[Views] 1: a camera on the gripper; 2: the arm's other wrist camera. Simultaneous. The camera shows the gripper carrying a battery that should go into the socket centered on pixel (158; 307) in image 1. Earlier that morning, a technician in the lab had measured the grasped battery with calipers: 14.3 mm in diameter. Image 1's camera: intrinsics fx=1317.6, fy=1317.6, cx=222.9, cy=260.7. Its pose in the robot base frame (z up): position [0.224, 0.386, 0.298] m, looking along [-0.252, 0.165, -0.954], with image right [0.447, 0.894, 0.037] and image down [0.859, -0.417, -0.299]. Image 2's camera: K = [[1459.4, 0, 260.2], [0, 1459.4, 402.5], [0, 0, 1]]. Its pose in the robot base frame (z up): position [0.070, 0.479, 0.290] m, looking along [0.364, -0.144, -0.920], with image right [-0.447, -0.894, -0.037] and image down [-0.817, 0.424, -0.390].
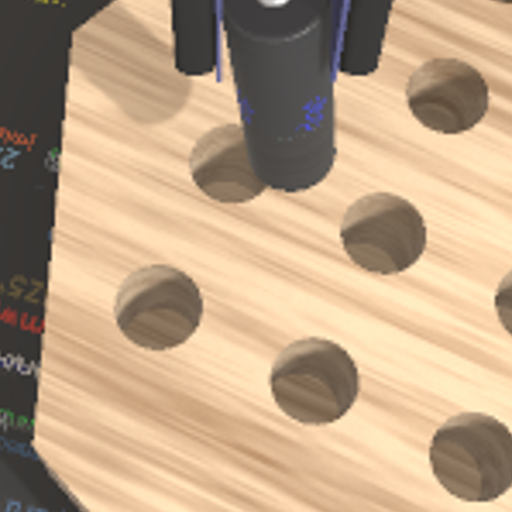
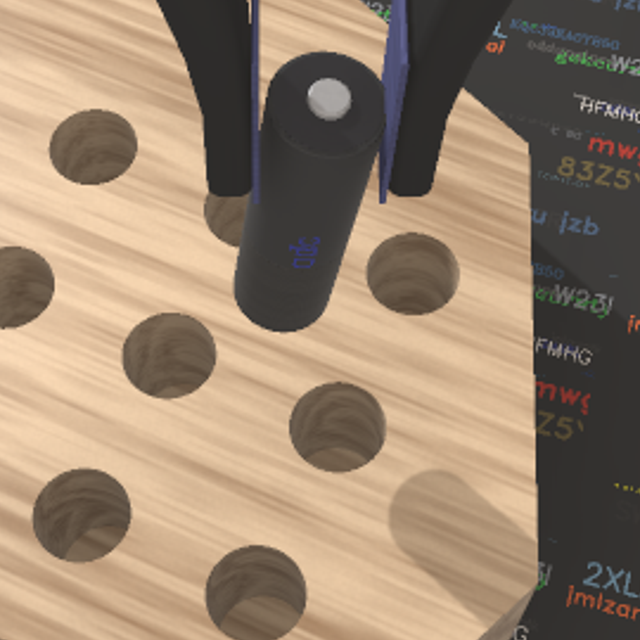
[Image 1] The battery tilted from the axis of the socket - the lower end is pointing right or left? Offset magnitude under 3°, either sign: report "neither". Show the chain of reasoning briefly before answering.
Lower end at (291, 152)
30 mm back along its center line: (282, 65)
If it were straight, that would be at (310, 71)
The difference has a component of 28.6 px left
At about 7.1 px/mm, that's 28.6 / 7.1 = 4.0 mm
Its top leans asin(4.0 / 30) = 8° that way, so its lower end points right
Final answer: right

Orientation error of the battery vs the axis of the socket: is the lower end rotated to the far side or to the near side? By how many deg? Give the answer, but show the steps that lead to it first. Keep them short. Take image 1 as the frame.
Lower end at (291, 152)
30 mm back along its center line: (282, 65)
If it were straight, that would be at (310, 71)
The difference has a component of 4.1 px to the far side
At about 6.45 px/mm, that's 4.1 / 6.45 = 0.6 mm
Its top leans asin(0.6 / 30) = 1° that way, so its lower end points to the near side
Final answer: 1° to the near side

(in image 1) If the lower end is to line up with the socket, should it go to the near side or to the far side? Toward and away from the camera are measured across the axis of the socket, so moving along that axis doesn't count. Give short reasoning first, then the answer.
Image 1: lower end at (291, 152), socket at (158, 307)
Image 2: lower end at (281, 289), socket at (412, 273)
Let g be the gap along the axis, d the offset away from image 1's camera, and s the offset to the right in image 1
s ≈ 19.7 mm
In image 1 it looks 24.3 mm out along the axis: 0.27 g + 0.95 d - 0.15 s = 24.3
In image 2 it looks -4.4 mm out along the axis: 0.47 g - 0.88 d - 0.04 s = -4.4
Solving: g = 30.0 mm, d = 20.2 mm
Final answer: near side
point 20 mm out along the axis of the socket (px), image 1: (157, 274)
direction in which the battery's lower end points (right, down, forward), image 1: [0.09, 0.33, 0.94]
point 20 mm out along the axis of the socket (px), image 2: (420, 213)
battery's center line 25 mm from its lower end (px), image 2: (302, 207)
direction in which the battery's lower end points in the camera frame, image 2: [-0.09, 0.36, 0.93]
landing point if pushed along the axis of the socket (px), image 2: (285, 372)
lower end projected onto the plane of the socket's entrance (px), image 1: (277, 213)

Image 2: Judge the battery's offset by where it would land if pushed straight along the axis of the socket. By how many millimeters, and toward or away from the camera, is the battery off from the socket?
19.4 mm toward the camera.
